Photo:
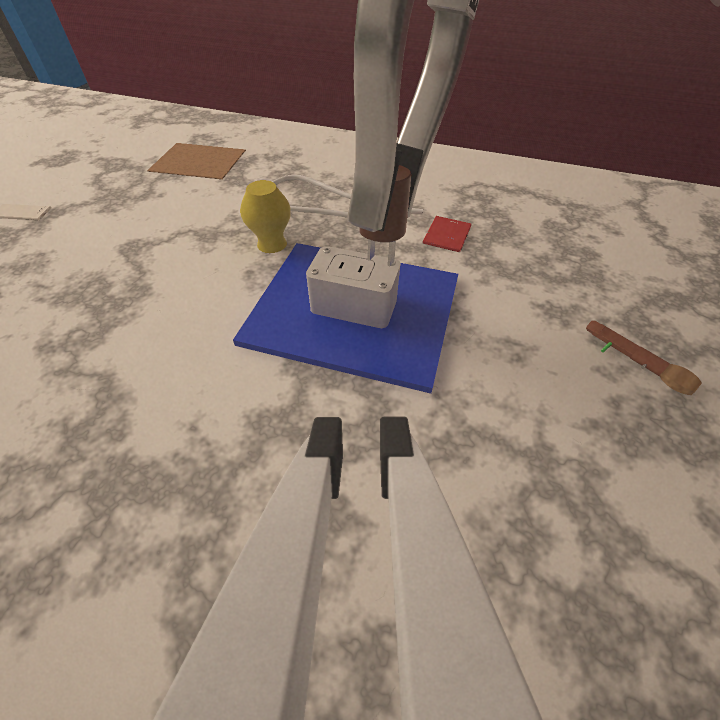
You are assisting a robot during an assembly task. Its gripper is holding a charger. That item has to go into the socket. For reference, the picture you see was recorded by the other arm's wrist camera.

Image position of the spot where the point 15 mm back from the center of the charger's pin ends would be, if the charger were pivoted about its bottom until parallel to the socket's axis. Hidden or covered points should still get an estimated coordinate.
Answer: [382, 238]
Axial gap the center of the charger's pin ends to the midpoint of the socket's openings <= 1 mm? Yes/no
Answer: No
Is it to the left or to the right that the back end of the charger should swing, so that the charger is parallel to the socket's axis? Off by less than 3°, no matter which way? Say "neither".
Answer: neither
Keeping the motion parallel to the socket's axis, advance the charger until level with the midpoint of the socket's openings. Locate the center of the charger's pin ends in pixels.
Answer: [379, 284]
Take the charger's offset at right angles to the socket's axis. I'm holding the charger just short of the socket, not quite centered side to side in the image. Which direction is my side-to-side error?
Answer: Rightward.
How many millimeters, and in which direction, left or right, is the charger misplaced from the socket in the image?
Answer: 18.1 mm, right
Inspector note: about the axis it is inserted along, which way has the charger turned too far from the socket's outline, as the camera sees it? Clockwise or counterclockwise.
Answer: clockwise
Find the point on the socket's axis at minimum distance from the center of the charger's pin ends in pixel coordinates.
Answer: [350, 243]
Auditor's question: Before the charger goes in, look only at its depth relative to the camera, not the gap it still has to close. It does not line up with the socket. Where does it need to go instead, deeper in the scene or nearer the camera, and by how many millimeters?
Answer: Deeper in the scene, 16.2 mm
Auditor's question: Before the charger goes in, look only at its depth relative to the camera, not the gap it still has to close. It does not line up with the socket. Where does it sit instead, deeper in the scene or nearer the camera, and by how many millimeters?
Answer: Nearer the camera, 16.2 mm
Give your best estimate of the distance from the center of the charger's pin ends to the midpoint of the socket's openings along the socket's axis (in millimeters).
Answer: 17.6 mm
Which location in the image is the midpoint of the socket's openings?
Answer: [350, 267]
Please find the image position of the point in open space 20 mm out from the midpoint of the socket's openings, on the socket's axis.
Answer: [350, 240]
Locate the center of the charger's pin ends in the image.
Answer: [380, 261]
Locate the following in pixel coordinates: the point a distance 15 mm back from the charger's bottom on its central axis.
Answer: [382, 237]
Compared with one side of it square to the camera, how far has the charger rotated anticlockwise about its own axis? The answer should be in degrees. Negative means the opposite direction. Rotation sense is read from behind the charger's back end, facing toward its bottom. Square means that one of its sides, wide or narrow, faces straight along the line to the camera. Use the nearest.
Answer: -23
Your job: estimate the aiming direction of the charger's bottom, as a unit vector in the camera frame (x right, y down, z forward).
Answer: [-0.01, 0.70, 0.71]
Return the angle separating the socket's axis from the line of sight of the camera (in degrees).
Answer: 52°
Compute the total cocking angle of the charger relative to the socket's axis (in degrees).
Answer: 6°
